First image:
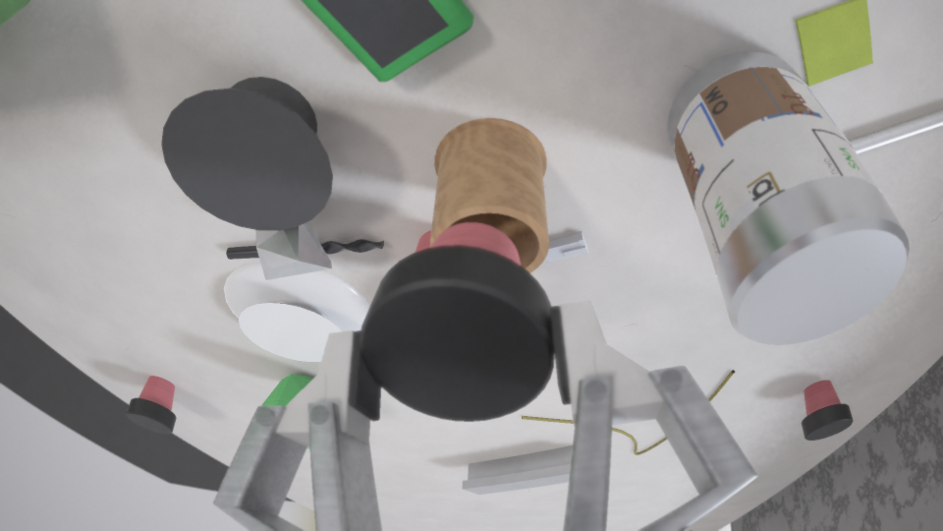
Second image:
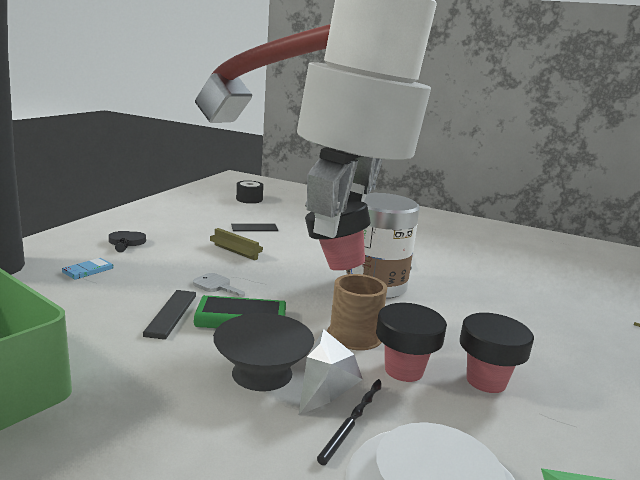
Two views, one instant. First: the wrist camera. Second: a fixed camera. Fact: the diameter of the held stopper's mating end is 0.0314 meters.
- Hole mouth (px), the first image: [489, 247]
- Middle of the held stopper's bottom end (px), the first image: [474, 262]
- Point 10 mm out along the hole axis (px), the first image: [489, 272]
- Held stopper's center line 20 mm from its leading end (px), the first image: [465, 306]
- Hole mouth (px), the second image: [360, 284]
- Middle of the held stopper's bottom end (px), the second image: [347, 264]
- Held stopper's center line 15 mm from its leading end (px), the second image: [342, 244]
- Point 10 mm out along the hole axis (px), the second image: [362, 272]
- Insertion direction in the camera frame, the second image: [-0.08, 0.93, 0.35]
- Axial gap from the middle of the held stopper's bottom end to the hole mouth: 14.3 mm
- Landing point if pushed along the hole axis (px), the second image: [345, 282]
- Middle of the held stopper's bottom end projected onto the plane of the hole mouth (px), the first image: [475, 225]
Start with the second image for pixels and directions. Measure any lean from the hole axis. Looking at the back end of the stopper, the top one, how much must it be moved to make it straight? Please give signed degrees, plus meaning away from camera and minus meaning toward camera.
-4°
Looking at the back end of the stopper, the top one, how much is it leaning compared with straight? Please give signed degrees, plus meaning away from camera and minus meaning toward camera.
+4°
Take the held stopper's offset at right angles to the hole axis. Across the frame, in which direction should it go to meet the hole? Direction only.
right
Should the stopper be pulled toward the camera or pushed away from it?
pulled
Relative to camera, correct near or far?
Near
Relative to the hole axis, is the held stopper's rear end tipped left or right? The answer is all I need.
Left
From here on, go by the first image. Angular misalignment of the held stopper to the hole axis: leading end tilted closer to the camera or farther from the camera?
Farther
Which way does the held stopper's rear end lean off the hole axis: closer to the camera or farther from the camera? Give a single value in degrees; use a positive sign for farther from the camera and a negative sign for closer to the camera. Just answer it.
-17
